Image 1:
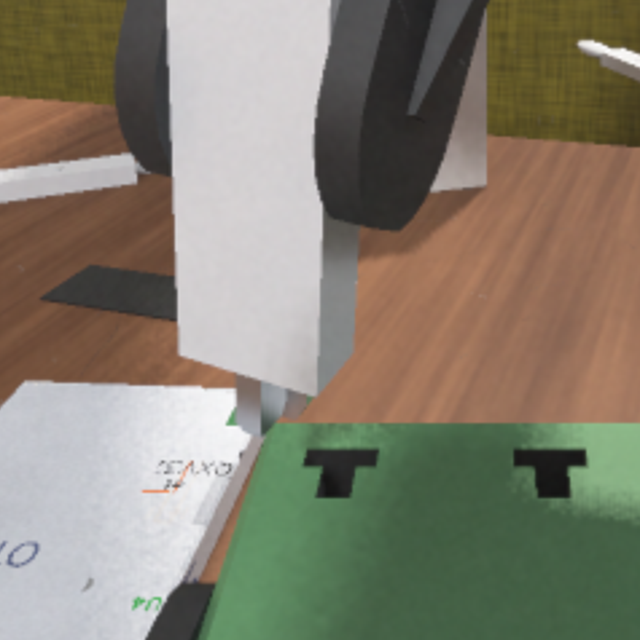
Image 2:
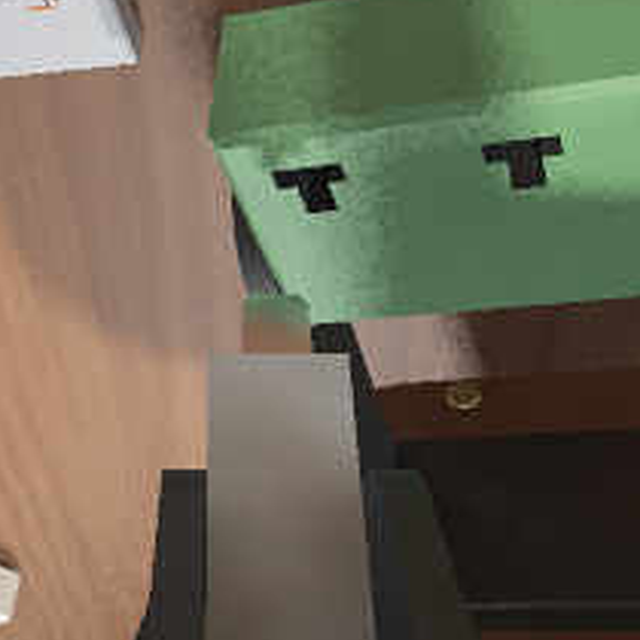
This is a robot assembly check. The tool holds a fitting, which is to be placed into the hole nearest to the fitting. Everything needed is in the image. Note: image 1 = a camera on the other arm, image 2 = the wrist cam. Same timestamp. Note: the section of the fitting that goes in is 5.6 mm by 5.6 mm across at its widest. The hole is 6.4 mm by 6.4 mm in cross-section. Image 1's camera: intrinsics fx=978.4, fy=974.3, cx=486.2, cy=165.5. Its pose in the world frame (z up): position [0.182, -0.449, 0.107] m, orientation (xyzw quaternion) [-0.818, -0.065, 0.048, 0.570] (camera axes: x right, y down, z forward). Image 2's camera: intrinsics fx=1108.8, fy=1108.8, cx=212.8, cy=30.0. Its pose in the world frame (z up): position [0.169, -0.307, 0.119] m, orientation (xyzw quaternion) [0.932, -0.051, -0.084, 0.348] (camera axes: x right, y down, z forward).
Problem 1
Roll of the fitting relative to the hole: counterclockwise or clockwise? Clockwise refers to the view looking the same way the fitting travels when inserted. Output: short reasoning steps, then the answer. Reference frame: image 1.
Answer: Across its tip, its midline runs from (243, 411) to (290, 426)
Matched to the hole, that would run from (240, 417) to (293, 421)
So it's rolled about 19° clockwise
So: clockwise
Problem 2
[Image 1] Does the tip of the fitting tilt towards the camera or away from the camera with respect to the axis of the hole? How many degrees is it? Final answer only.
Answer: 3° away
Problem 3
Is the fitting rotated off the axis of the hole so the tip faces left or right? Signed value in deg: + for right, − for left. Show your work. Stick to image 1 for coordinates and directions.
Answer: Tip at (267, 419)
30 mm back along its center line: (270, 55)
If it were straight, that would be at (228, 48)
The difference has a component of 41.5 px right
At about 15.55 px/mm, that's 41.5 / 15.55 = 2.7 mm
Its tail end leans asin(2.7 / 30) = 5° that way, so its tip points left
So: -5
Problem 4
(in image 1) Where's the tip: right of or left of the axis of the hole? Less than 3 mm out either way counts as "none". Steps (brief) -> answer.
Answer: Tip at (267, 419), hole at (338, 472)
Gap along the axis ≈ 8.8 mm
Pushed straight in, it lands at (276, 508)
Its miss has a component of 64.8 px left
Scale that way ≈ 12.25 px/mm
Offset = 64.8 / 12.25 = 5.3 mm
So: left
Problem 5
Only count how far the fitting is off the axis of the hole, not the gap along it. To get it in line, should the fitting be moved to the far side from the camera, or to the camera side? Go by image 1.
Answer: To the far side from the camera, 3.2 mm.
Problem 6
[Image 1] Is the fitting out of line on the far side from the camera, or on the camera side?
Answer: On the camera side, 3.2 mm.
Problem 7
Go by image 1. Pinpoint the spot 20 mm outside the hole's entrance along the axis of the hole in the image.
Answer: (323, 266)
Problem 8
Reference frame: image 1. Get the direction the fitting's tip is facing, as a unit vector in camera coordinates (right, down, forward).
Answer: [-0.10, 0.91, 0.41]
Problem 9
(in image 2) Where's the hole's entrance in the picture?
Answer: (314, 190)
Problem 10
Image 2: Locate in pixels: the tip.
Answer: (273, 307)
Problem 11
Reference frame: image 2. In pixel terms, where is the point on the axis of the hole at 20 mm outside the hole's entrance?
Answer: (303, 397)
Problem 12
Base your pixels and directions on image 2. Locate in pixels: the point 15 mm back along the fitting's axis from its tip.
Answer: (280, 476)
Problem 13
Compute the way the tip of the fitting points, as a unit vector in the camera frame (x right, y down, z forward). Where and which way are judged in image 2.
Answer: [0.00, -0.69, 0.73]
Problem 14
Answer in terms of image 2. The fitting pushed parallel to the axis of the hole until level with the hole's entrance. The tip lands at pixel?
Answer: (279, 225)
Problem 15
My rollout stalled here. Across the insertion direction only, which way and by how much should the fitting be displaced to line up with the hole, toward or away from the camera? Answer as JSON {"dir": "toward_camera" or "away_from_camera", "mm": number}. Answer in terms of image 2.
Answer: {"dir": "toward_camera", "mm": 5.5}
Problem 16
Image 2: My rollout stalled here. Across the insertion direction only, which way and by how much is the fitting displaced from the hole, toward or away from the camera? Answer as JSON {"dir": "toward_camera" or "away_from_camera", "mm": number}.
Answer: {"dir": "away_from_camera", "mm": 5.5}
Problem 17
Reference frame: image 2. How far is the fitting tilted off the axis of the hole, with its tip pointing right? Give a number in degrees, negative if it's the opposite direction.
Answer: -6
